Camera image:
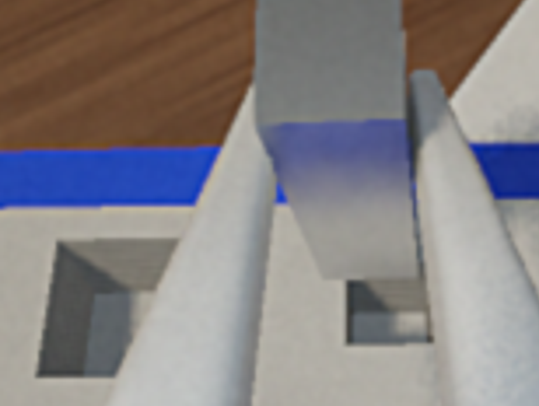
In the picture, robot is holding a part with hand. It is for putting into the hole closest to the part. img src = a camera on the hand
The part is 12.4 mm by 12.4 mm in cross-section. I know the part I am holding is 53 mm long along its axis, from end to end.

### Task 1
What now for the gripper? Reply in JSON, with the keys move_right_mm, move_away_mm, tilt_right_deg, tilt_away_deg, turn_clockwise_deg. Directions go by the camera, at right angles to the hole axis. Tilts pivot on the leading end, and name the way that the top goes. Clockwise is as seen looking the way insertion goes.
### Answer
{"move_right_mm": 2.4, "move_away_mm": -2.0, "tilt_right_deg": 3, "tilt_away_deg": 7, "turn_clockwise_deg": 0}

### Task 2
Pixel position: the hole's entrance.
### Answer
(388, 301)

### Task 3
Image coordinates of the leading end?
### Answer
(369, 232)

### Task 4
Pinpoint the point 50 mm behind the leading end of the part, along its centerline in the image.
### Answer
(332, 70)

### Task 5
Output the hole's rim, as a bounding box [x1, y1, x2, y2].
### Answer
[346, 260, 433, 343]

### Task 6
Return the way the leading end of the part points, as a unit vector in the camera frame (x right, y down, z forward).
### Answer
[0.09, 0.41, 0.91]

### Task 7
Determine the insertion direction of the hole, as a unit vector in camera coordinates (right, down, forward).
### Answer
[0.04, 0.52, 0.85]

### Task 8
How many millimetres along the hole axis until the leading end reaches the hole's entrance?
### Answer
21.0 mm

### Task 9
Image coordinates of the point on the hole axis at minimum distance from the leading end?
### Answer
(388, 245)

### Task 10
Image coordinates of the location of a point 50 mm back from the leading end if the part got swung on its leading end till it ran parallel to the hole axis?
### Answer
(359, 8)

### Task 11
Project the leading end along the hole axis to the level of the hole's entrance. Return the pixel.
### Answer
(372, 288)
